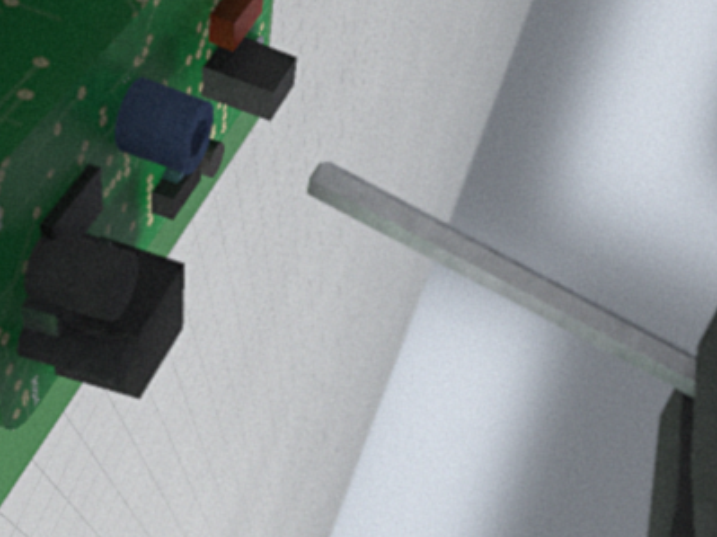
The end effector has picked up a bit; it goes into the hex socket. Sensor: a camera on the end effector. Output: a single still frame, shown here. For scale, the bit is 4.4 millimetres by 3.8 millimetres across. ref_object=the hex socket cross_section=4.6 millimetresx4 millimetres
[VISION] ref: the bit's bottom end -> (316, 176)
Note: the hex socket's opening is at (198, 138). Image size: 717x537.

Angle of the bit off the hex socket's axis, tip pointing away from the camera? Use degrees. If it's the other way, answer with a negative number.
8

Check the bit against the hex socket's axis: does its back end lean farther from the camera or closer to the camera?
closer

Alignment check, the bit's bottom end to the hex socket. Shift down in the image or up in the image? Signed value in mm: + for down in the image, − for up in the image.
0.4

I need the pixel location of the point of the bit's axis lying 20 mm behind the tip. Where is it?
(489, 268)

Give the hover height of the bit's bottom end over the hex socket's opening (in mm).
11.6

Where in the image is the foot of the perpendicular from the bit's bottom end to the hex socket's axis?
(314, 179)

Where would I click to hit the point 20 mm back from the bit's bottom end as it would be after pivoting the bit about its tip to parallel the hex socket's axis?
(502, 243)

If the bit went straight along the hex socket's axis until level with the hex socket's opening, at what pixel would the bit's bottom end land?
(200, 135)

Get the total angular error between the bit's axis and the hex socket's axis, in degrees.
12
